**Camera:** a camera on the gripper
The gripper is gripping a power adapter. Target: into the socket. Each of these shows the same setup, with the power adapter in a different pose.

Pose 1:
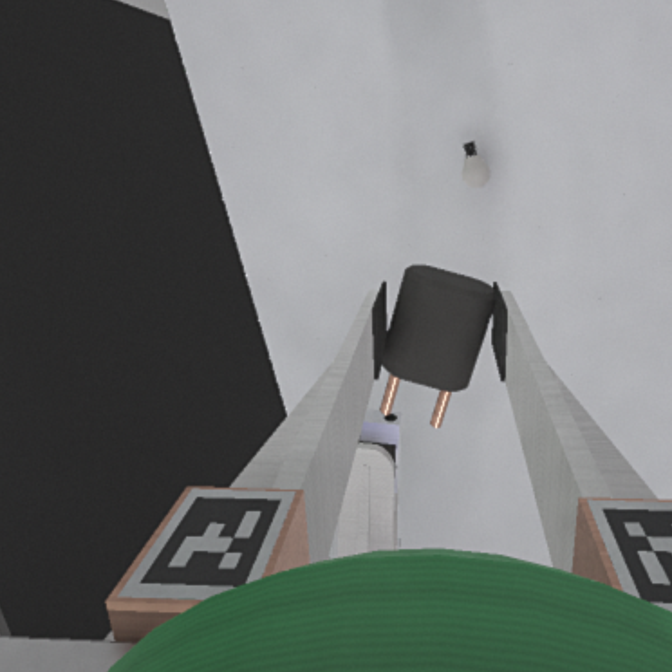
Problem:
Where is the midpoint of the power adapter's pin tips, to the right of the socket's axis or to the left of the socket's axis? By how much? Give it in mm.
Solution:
right, 16 mm
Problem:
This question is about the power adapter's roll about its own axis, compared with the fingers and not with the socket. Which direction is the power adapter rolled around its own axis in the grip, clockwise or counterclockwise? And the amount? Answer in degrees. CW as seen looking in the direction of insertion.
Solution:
0°
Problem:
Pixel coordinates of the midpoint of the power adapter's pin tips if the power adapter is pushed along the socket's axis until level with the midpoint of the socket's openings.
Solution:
[408, 458]

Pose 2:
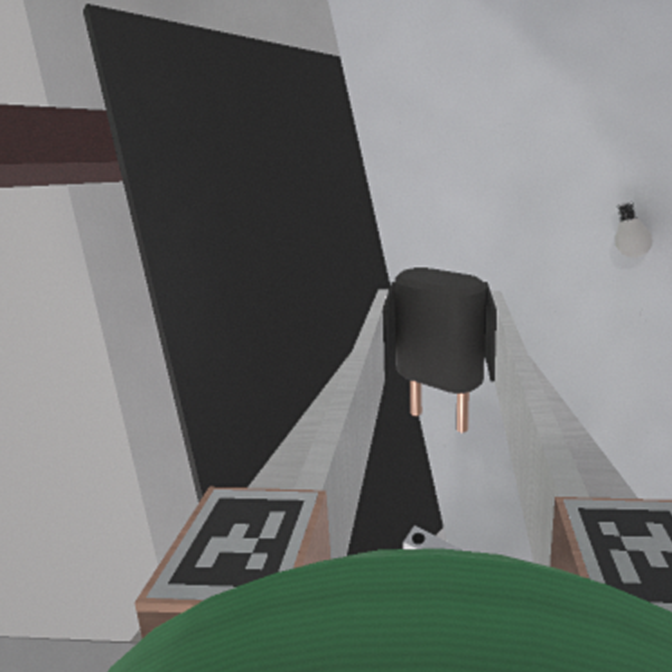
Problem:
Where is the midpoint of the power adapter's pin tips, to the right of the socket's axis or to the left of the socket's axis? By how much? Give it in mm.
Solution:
0 mm
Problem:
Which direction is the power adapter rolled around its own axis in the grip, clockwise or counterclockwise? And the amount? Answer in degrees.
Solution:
clockwise, 28°
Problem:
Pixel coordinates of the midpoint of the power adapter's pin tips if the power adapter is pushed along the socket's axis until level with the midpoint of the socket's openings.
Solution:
[438, 549]

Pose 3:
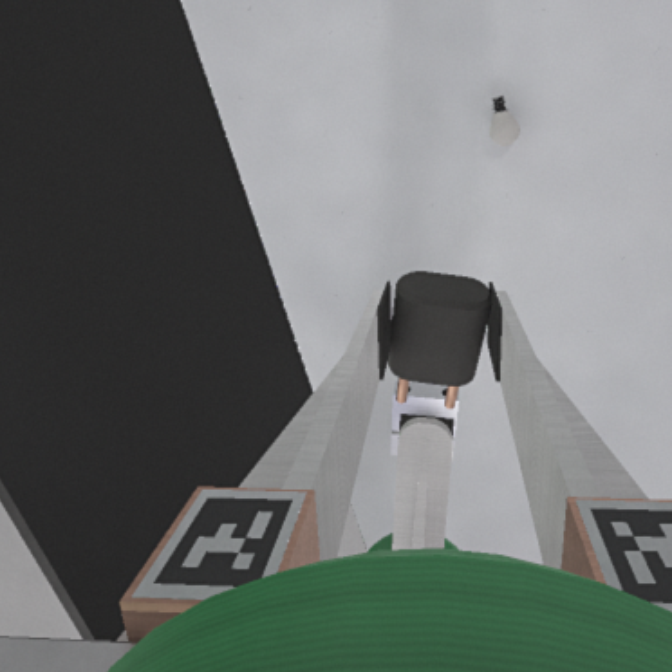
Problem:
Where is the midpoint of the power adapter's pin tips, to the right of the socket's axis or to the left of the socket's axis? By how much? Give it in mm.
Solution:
0 mm
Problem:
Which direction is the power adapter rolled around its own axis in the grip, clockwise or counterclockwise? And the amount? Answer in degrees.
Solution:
clockwise, 1°
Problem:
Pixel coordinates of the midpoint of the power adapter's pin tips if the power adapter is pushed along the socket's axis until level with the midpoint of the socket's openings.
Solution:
[424, 418]

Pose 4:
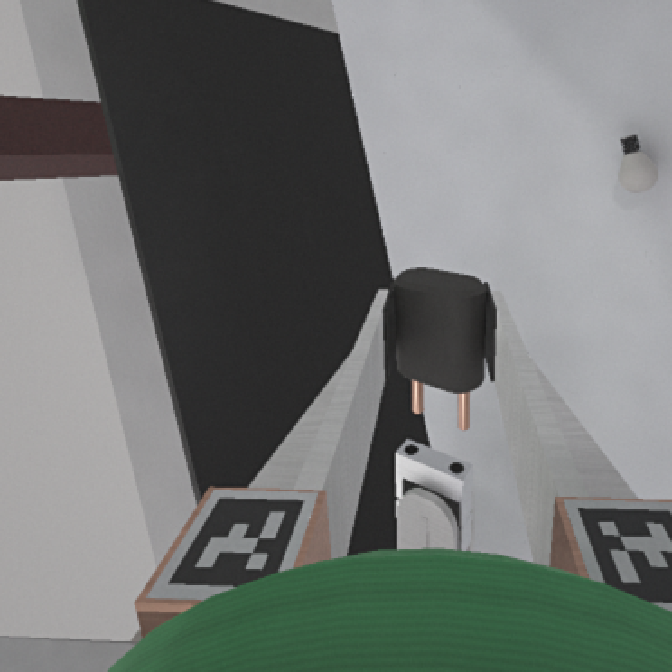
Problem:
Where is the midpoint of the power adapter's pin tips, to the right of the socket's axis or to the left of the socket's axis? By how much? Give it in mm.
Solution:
right, 3 mm
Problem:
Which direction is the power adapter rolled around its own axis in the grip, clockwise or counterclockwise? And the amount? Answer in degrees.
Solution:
clockwise, 28°
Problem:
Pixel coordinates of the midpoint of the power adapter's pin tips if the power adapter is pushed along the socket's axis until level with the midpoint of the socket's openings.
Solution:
[440, 450]

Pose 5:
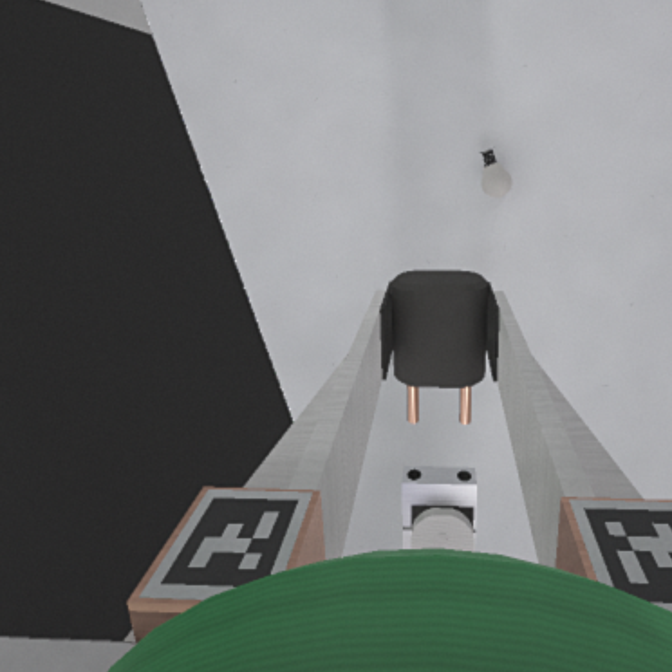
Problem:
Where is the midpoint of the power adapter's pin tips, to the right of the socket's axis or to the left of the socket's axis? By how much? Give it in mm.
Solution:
0 mm
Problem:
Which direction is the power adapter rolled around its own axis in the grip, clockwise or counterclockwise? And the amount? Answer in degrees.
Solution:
0°
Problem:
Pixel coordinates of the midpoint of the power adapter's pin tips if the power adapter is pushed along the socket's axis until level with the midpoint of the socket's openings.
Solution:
[439, 475]

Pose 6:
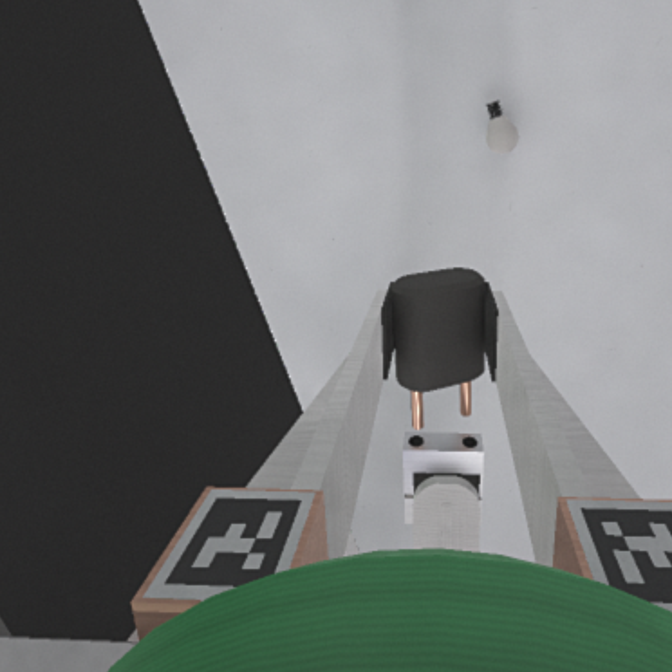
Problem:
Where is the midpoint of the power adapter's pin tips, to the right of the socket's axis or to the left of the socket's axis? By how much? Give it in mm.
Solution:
0 mm
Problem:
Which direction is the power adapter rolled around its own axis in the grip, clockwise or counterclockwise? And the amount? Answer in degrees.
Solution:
counterclockwise, 22°
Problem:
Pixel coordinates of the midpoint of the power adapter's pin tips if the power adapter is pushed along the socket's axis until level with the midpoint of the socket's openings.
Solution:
[442, 426]

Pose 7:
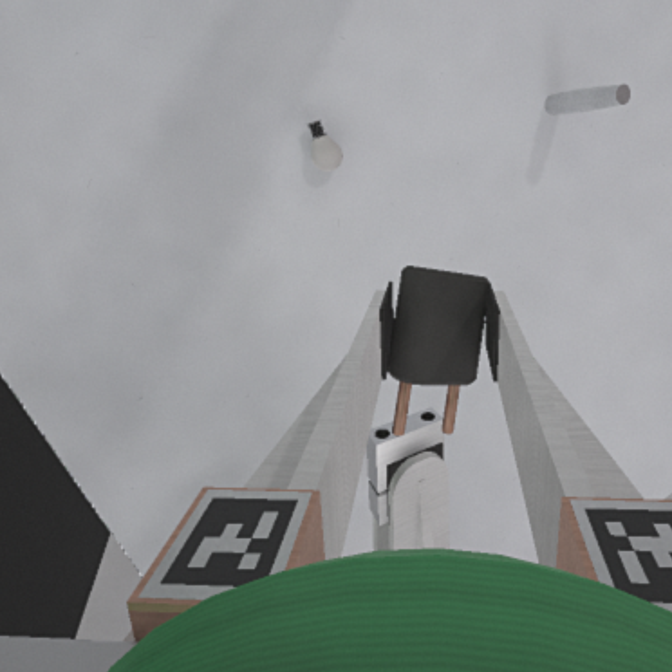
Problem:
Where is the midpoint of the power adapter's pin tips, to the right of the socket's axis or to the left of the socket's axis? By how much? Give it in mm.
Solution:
right, 6 mm
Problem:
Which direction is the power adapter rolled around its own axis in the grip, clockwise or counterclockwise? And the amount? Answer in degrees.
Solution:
counterclockwise, 29°
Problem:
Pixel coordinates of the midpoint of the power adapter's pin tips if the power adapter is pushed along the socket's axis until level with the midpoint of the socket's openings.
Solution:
[423, 445]

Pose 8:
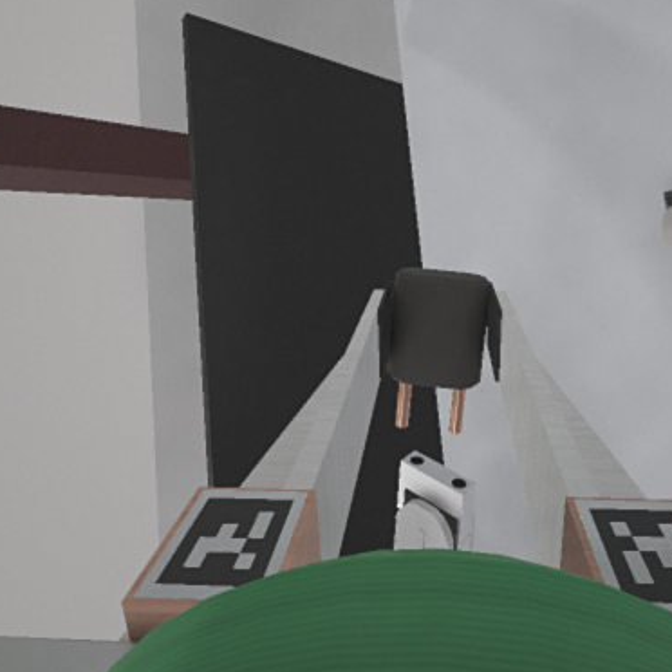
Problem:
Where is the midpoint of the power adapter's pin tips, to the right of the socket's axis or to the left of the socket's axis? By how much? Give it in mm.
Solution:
left, 5 mm
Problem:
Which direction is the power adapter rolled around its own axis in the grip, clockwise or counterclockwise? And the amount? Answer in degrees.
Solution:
0°
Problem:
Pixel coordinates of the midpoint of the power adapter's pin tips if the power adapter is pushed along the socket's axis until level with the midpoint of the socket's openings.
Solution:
[424, 481]
